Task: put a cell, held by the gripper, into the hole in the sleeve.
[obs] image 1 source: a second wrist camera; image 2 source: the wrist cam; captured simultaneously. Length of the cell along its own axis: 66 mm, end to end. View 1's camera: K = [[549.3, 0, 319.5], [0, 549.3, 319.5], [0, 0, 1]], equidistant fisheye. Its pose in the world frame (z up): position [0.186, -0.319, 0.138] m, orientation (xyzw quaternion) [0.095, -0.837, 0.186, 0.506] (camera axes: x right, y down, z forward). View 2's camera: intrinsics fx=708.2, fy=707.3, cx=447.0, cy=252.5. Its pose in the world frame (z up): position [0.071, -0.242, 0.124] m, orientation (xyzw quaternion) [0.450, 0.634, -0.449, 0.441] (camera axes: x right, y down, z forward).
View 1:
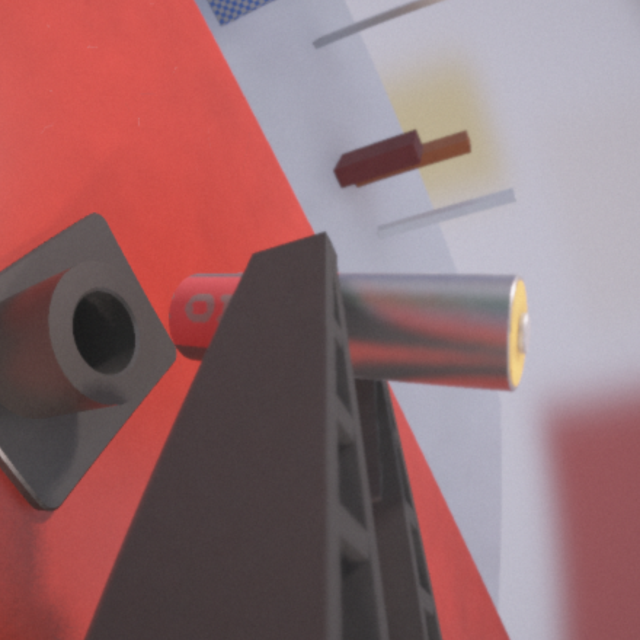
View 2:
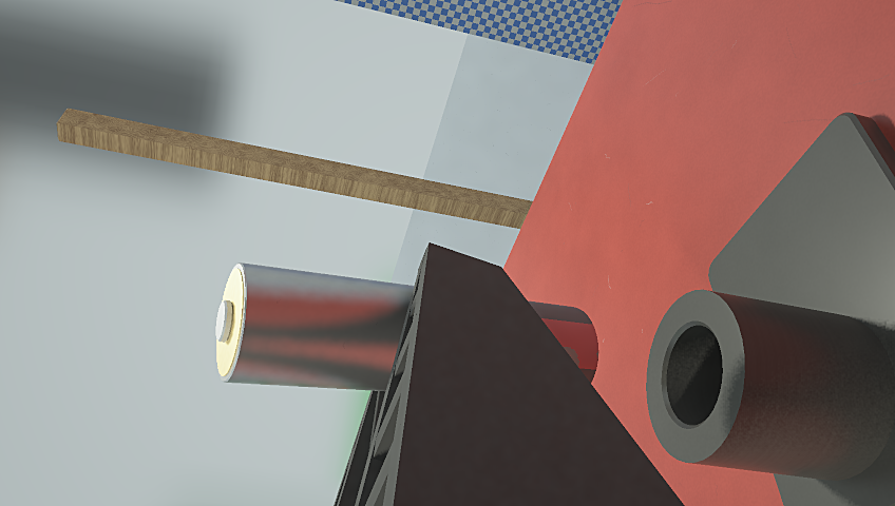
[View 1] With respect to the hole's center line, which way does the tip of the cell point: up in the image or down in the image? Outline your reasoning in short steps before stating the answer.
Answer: Tip at (198, 317)
50 mm back along its center line: (429, 328)
If it were straight, that would be at (428, 253)
The difference has a component of 70.6 px down in the image
At about 5.96 px/mm, that's 70.6 / 5.96 = 11.8 mm
Its back end leans asin(11.8 / 50) = 14° that way, so its tip points up in the image
=> up
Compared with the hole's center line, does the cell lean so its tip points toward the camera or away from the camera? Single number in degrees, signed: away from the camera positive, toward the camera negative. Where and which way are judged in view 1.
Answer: +7
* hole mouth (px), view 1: (107, 331)
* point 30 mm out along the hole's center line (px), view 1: (202, 302)
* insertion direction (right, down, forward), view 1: [-0.88, 0.22, 0.42]
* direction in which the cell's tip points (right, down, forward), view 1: [-0.87, -0.04, 0.49]
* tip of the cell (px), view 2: (569, 353)
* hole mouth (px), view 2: (689, 374)
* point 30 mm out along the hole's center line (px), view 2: (554, 353)
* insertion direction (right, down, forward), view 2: [0.96, 0.17, 0.21]
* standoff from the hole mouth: 28.1 mm
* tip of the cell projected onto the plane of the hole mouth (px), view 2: (697, 373)
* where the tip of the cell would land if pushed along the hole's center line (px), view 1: (109, 342)
